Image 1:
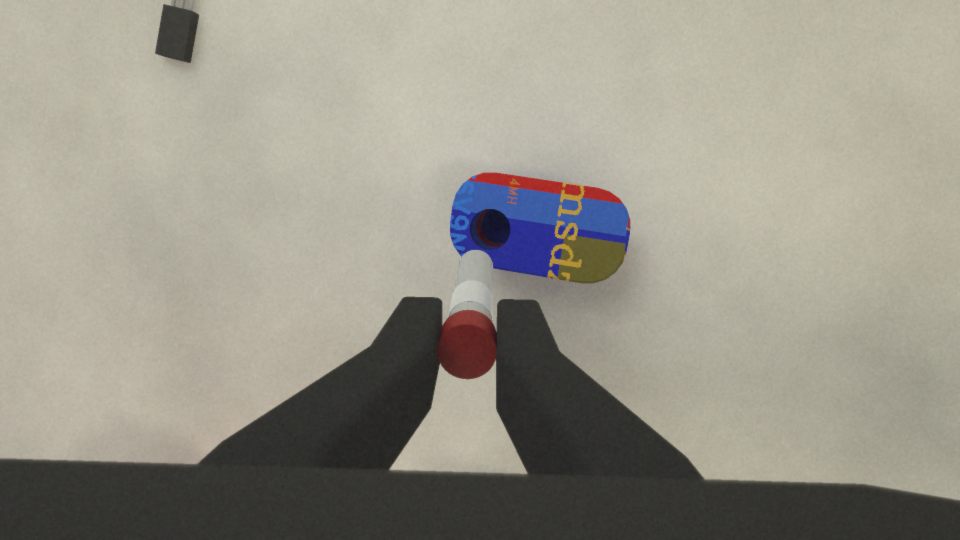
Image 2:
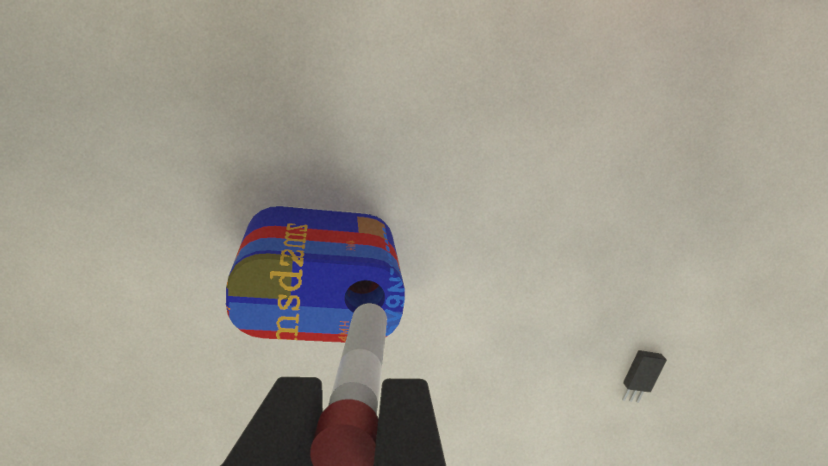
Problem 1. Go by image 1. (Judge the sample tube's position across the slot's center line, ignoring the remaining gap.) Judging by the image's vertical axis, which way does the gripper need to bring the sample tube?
Up

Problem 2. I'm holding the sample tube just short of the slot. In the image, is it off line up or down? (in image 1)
down

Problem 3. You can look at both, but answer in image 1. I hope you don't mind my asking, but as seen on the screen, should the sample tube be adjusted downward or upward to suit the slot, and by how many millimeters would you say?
Upward, 7.9 mm

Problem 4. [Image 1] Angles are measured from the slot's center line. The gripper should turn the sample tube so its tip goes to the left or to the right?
So the tip goes to the right.

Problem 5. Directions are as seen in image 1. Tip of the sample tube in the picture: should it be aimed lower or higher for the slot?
lower

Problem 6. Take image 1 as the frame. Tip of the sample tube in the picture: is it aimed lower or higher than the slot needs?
higher
